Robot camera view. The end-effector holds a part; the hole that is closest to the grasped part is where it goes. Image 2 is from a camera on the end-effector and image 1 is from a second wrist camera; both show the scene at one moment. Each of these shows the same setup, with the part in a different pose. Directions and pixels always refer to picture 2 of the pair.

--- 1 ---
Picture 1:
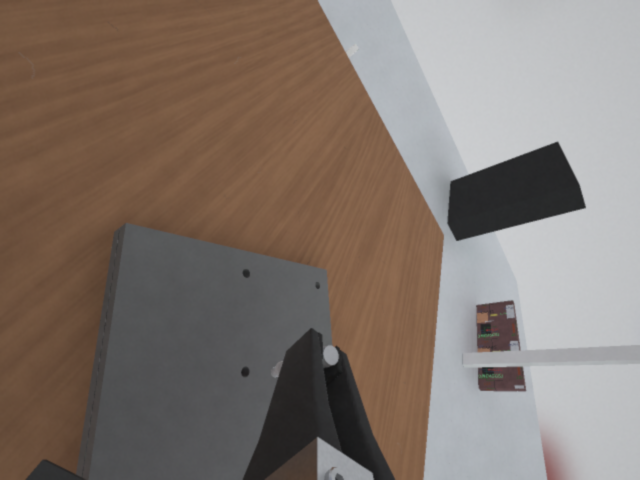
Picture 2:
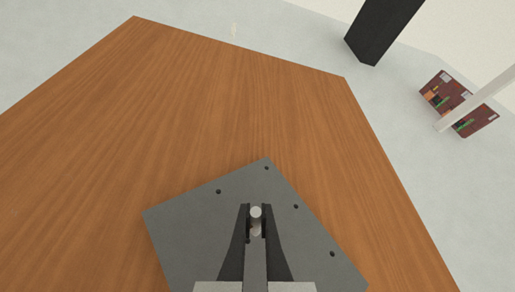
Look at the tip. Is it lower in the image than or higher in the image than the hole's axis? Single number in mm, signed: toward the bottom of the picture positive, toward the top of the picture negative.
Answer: -0.5
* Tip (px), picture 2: [255, 233]
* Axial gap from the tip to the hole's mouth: 23.1 mm

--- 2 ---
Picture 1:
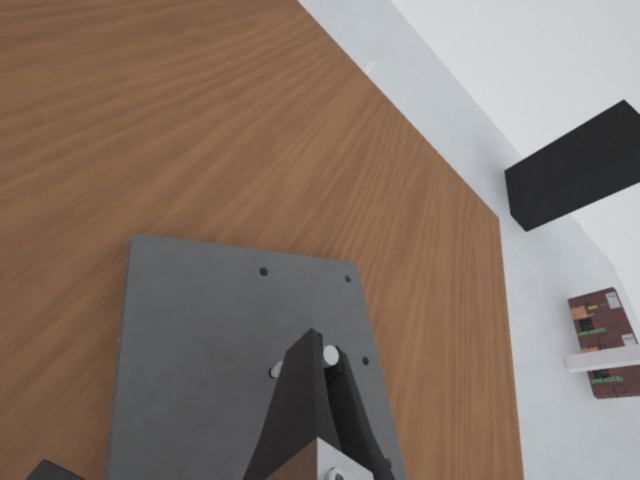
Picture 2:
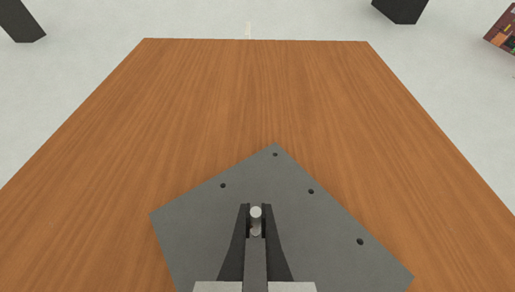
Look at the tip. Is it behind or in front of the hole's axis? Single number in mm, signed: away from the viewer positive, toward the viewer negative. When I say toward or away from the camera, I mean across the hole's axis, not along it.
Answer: 0.0
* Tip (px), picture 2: [255, 233]
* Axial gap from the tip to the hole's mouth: 1.5 mm

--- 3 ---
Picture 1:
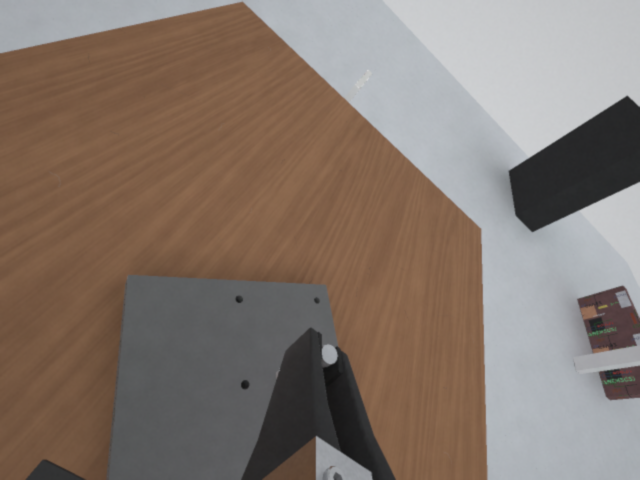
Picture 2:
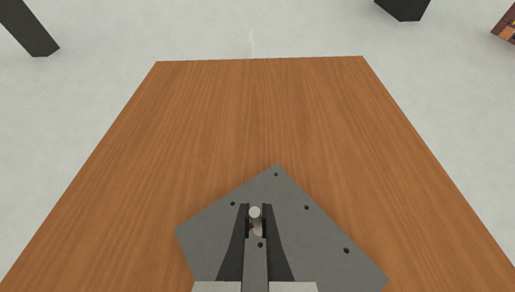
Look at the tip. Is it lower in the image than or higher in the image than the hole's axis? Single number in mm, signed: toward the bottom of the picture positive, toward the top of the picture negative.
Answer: 2.1
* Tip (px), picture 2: [259, 233]
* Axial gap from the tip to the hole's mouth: 50.2 mm

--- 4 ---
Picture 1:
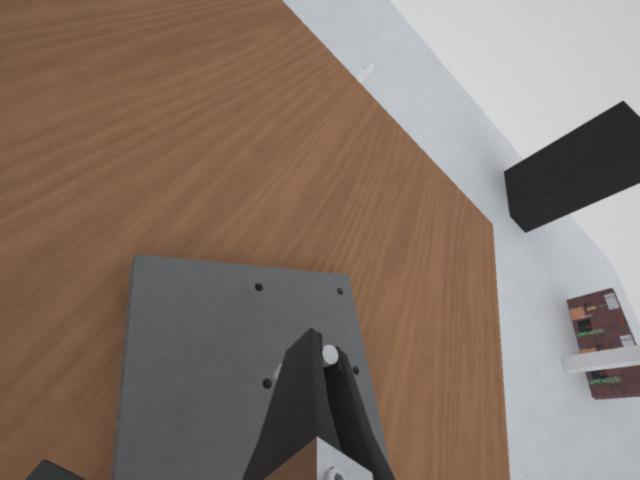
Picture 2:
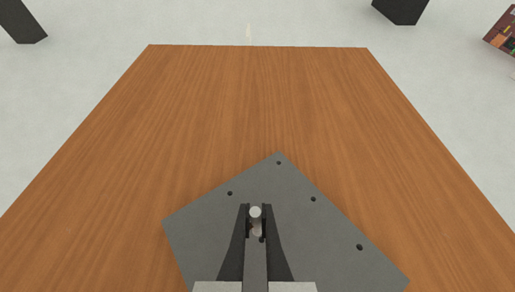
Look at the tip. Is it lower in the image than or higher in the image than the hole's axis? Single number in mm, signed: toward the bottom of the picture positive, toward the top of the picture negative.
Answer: -0.9
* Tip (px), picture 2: [257, 233]
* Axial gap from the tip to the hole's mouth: 17.1 mm

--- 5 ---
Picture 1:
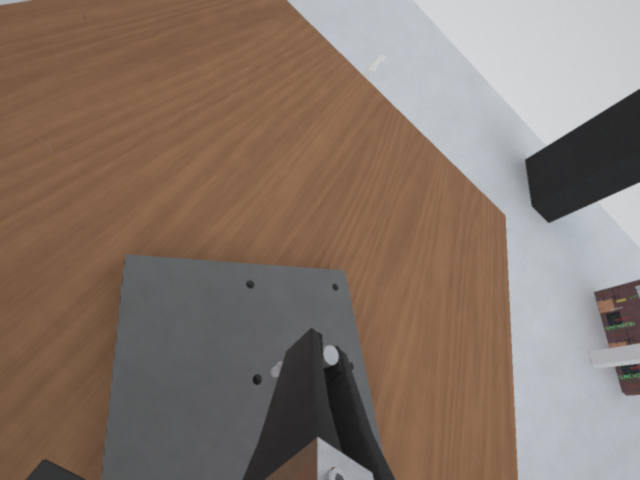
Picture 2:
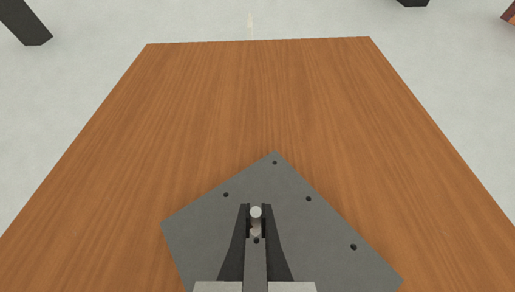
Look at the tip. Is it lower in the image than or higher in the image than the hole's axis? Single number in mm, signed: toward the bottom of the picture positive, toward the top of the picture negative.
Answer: -1.5
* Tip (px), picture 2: [255, 233]
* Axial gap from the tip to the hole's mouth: 21.7 mm

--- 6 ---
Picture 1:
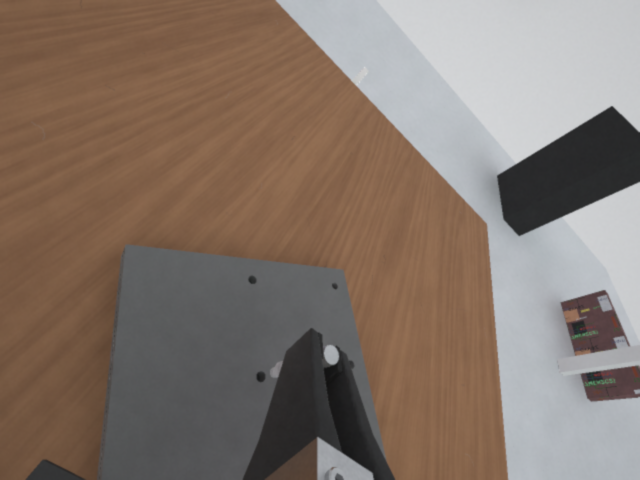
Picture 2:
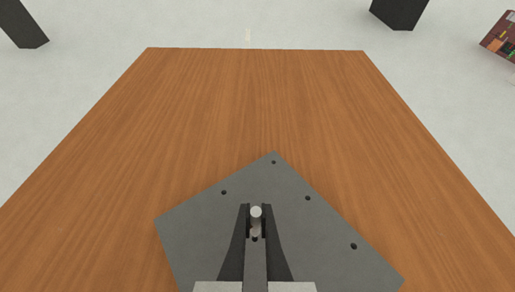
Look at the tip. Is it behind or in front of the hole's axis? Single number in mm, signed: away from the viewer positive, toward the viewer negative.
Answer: 0.0
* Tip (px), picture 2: [255, 233]
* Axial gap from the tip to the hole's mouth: 14.2 mm
